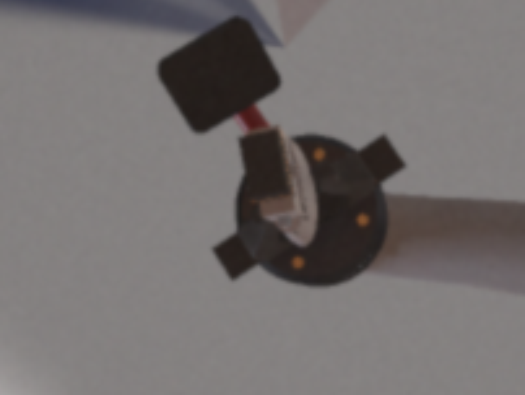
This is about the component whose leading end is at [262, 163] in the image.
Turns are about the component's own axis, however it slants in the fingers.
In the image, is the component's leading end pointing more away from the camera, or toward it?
toward
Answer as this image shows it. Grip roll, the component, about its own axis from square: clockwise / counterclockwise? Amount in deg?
clockwise, 22.3°
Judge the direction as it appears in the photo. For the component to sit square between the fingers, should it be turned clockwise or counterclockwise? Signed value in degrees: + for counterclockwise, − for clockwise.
+22.3
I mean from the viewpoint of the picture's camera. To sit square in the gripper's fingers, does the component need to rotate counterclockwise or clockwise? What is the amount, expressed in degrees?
counterclockwise, 22.3°
